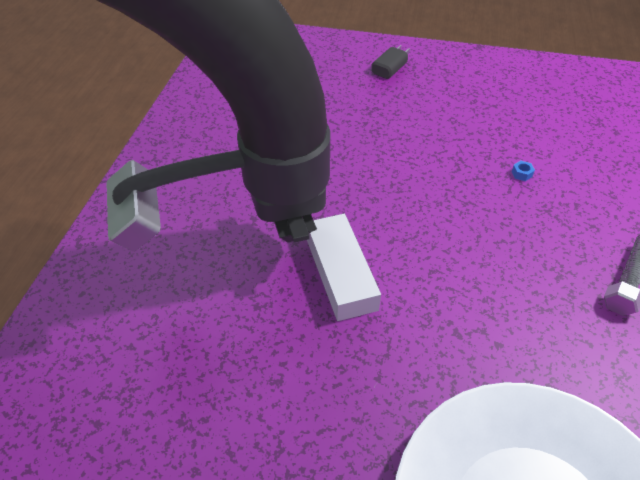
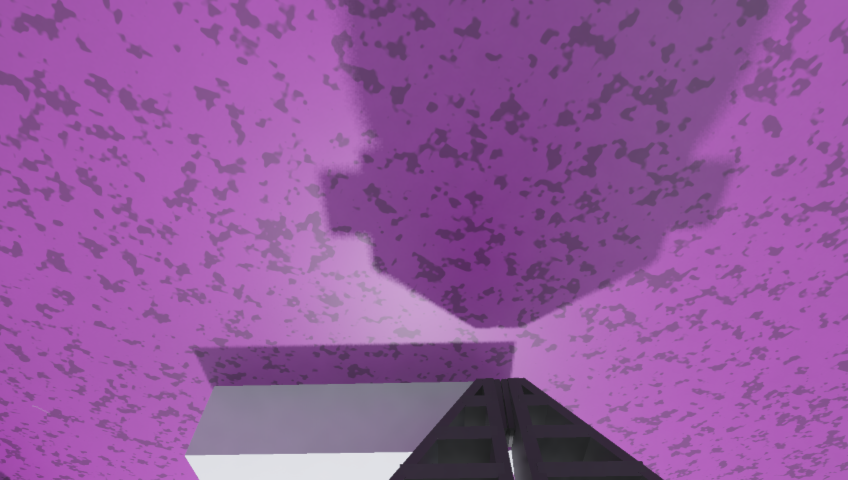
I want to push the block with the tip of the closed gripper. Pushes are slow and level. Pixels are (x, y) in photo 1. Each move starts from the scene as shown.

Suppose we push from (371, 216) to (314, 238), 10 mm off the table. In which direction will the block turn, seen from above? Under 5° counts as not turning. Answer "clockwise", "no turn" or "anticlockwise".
anticlockwise

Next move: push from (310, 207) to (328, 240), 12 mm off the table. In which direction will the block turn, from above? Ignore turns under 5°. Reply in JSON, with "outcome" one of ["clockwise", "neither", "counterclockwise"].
{"outcome": "neither"}

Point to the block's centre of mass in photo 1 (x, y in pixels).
(341, 264)

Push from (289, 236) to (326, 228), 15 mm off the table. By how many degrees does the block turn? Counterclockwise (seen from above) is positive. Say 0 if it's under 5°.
-22

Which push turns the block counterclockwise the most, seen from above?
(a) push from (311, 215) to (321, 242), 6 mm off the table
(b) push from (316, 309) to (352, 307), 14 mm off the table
(b)

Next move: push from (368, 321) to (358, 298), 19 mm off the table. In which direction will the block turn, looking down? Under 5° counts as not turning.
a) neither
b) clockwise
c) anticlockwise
a

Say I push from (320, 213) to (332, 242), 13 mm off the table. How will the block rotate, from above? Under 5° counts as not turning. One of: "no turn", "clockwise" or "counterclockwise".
no turn

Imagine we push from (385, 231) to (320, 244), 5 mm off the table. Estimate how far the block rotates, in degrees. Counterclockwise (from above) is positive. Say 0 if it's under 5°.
37

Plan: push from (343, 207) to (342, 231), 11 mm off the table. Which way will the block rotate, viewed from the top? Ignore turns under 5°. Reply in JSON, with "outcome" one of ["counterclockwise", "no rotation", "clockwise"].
{"outcome": "no rotation"}

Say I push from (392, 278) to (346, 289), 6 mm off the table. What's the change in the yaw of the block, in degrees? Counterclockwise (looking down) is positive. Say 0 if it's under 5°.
-24
